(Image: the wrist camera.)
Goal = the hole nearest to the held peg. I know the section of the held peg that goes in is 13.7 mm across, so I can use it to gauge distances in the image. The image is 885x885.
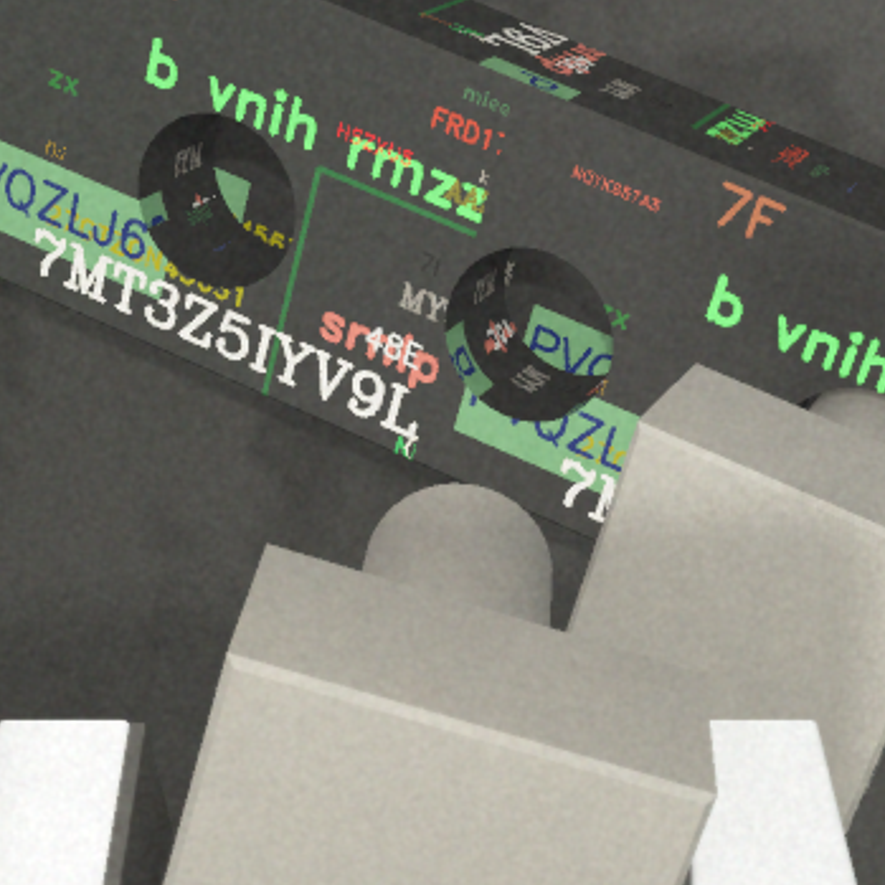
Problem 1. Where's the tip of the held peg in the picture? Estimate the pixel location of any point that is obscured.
(460, 562)
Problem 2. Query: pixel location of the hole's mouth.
(528, 336)
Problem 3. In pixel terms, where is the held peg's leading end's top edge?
(458, 500)
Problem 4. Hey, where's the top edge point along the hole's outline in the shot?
(526, 247)
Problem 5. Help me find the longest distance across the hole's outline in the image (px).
181 px
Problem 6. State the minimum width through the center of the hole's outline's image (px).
160 px
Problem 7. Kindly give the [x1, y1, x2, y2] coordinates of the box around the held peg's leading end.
[395, 500, 525, 622]
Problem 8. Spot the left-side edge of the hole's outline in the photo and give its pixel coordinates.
(445, 328)
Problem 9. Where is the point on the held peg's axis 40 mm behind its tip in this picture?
(423, 816)
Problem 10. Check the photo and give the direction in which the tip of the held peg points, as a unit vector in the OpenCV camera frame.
[0.00, -0.44, 0.90]
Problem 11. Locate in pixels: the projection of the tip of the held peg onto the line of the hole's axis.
(327, 492)
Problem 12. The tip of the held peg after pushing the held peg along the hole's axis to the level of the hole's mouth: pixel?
(637, 392)
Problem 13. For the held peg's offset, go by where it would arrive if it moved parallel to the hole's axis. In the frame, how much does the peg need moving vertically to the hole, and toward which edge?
4.2 mm, toward the top edge
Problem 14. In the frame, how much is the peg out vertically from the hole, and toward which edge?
4.2 mm, toward the bottom edge
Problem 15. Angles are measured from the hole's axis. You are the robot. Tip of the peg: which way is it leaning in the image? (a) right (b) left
b
